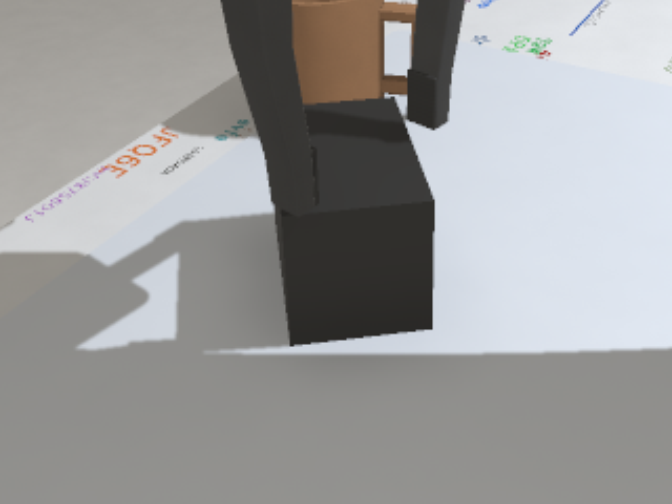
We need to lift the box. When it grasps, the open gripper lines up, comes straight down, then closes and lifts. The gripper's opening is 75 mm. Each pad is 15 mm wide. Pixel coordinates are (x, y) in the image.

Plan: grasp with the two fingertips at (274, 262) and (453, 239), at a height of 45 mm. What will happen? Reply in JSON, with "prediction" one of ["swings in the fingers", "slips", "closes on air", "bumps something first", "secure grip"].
{"prediction": "secure grip"}
